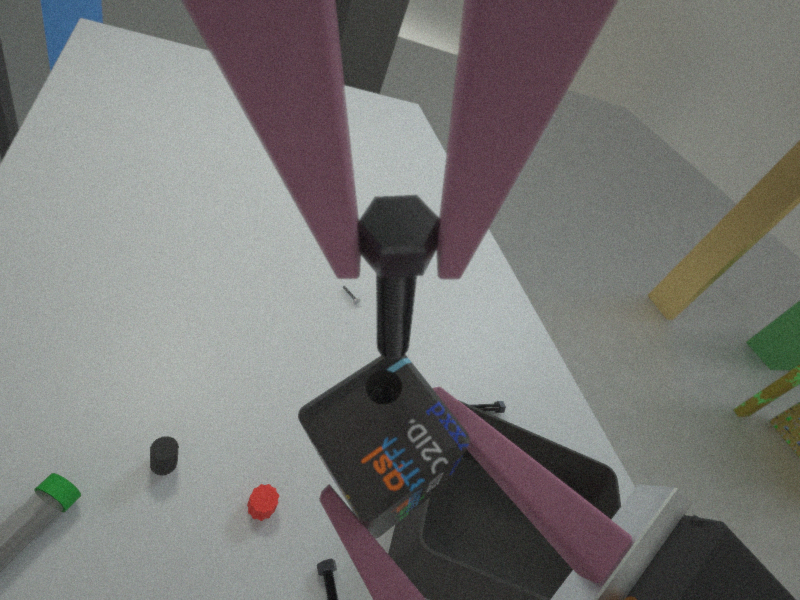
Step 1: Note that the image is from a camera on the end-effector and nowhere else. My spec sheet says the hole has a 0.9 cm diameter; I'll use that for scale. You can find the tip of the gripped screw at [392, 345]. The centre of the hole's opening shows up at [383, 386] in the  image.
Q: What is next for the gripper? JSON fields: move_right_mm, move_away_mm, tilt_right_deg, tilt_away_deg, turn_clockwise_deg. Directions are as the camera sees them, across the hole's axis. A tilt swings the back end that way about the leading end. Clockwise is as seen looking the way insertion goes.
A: {"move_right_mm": -2.3, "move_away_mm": -7.7, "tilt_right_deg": -1, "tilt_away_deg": -2, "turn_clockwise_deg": 0}
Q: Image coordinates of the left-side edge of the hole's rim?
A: [365, 387]
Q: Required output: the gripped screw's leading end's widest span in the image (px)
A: 32
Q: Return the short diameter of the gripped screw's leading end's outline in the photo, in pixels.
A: 28
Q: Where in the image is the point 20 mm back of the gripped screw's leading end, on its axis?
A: [395, 300]
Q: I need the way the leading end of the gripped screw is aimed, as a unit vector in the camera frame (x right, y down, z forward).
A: [-0.04, 0.54, 0.84]
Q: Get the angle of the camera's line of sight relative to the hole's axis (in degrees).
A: 21
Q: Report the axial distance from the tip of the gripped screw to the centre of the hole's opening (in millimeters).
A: 7
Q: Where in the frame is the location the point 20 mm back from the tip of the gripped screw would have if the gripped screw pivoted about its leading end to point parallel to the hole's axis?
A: [392, 303]
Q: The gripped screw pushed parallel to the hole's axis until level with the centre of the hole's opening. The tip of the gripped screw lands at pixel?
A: [392, 357]
